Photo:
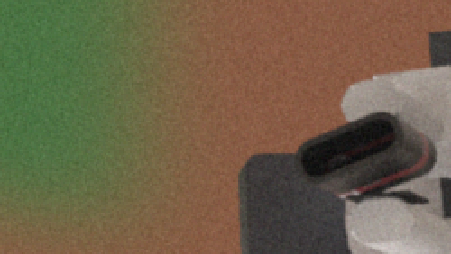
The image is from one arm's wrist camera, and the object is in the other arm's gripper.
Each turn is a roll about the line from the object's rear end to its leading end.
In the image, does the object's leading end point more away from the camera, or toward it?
Toward
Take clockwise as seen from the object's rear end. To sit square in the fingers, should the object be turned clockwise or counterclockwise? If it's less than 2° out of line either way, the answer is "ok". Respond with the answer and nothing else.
Counterclockwise
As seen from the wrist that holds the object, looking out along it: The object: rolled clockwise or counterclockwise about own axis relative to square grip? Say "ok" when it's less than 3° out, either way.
Clockwise
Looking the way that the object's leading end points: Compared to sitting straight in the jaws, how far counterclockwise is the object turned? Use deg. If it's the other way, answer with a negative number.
-15.8
